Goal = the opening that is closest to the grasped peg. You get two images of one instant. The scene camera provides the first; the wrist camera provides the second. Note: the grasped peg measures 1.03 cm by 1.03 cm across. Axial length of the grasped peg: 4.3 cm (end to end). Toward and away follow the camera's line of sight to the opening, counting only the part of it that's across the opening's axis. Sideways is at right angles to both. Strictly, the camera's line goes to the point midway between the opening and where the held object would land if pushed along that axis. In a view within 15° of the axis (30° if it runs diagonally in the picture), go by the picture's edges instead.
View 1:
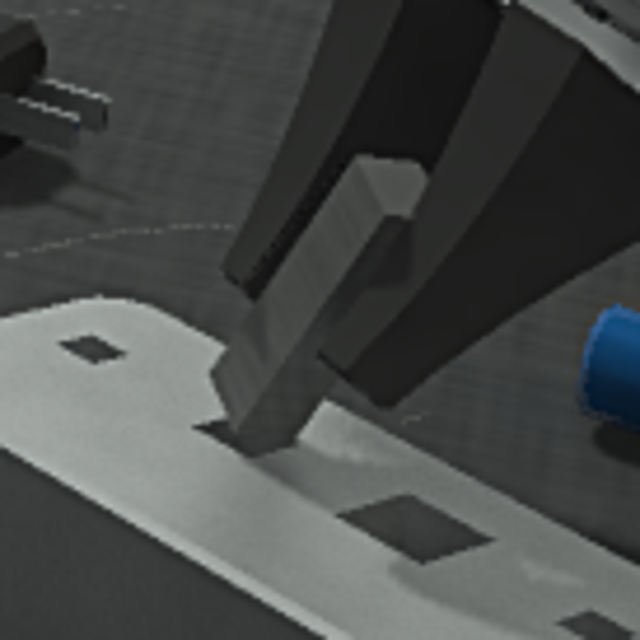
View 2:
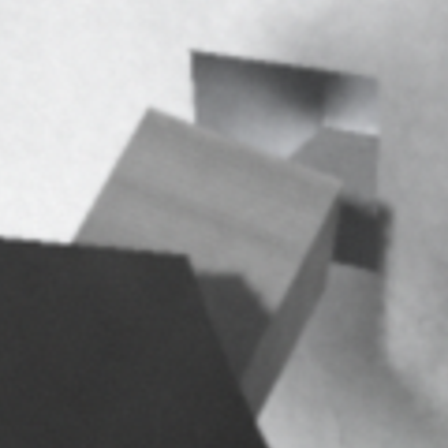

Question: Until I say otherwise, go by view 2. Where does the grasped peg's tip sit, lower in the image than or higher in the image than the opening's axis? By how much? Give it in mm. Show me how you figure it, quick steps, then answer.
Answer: Tip at [241, 199], opening at [283, 161]
Gap along the axis ≈ 4.3 mm
Pushed straight in, it lands at [283, 163]
Its miss has a component of 1.3 px down in the image
Scale that way ≈ 18.99 px/mm
Offset = 1.3 / 18.99 = 0.1 mm
Final answer: lower, 0.1 mm
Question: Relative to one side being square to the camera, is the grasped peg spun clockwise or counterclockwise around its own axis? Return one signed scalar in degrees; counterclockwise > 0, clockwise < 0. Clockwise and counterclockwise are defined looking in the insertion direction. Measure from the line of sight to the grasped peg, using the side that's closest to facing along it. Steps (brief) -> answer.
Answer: Across its tip, its midline runs from [151, 163] to [334, 236]
Square to the camera, that would run from [153, 152] to [330, 247]
So it's rolled about 13° counterclockwise
Final answer: +13
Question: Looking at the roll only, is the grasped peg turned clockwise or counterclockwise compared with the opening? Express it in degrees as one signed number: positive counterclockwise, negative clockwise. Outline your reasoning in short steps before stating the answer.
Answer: Across its tip, its midline runs from [151, 163] to [334, 236]
Matched to the opening, that would run from [156, 182] to [332, 218]
So it's rolled about 18° clockwise
Final answer: -18
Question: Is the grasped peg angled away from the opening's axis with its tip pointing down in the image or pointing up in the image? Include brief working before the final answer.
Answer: Tip at [241, 199]
10 mm back along its center line: [154, 360]
If it were straight, that would be at [134, 293]
The difference has a component of 65.0 px down in the image
At about 20.67 px/mm, that's 65.0 / 20.67 = 3.1 mm
Its back end leans asin(3.1 / 10) = 18° that way, so its tip points up in the image
Final answer: up
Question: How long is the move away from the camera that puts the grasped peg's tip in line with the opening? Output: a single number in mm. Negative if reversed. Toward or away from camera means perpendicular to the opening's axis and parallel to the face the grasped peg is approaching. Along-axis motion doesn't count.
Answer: -0.1
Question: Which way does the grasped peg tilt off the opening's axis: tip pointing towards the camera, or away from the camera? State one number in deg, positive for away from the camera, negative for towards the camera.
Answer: -19
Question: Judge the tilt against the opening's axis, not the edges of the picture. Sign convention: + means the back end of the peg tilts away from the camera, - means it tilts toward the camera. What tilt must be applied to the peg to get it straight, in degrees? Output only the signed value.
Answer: -19
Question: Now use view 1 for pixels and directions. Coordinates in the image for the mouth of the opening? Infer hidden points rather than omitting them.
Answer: [247, 435]
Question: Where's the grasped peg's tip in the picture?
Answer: [252, 405]
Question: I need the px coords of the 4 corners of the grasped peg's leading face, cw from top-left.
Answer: [207, 373], [270, 379], [297, 438], [234, 433]
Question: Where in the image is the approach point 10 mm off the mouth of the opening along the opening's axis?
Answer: [257, 367]
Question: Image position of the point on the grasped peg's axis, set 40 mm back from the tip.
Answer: [391, 205]
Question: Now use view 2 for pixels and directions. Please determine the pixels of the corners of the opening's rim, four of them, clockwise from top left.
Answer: [189, 49], [379, 77], [376, 272], [201, 232]
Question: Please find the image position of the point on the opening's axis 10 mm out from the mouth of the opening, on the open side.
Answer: [182, 249]
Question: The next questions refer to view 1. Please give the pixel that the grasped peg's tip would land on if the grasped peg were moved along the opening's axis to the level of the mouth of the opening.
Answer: [247, 435]
